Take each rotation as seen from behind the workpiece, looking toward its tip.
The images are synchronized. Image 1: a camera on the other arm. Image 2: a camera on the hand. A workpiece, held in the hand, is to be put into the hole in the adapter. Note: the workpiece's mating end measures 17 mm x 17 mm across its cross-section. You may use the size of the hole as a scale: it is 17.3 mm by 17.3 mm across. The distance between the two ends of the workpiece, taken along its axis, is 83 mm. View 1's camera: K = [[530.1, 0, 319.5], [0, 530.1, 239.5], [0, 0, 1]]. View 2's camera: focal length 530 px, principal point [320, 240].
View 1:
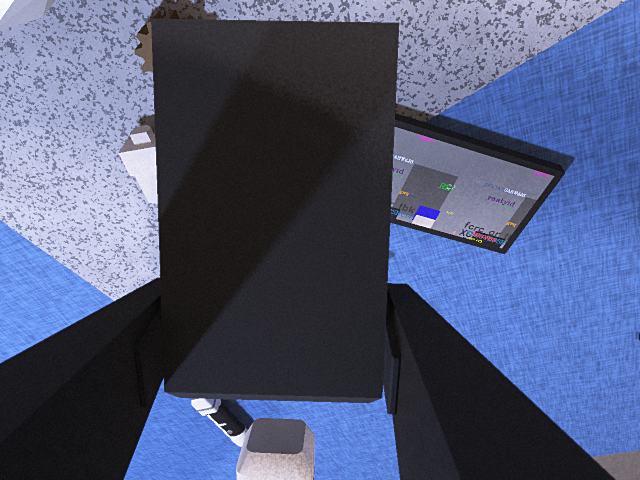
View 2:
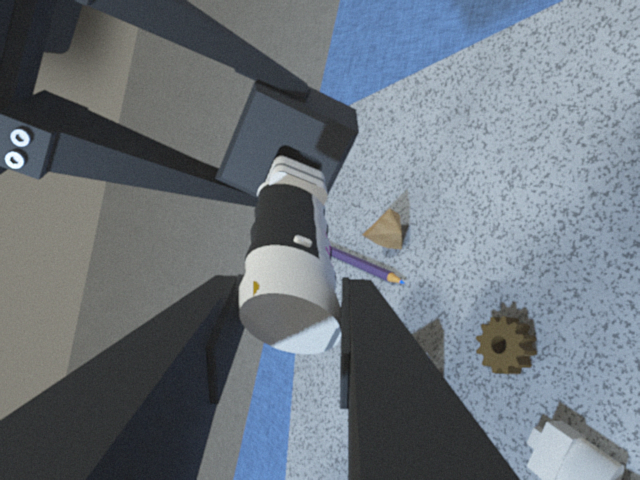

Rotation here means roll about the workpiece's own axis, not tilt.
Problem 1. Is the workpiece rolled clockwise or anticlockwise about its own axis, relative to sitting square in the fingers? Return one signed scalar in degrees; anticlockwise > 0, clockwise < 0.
-23
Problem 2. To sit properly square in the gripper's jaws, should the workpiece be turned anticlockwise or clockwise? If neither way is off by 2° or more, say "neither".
anticlockwise
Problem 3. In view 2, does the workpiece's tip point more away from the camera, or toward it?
away
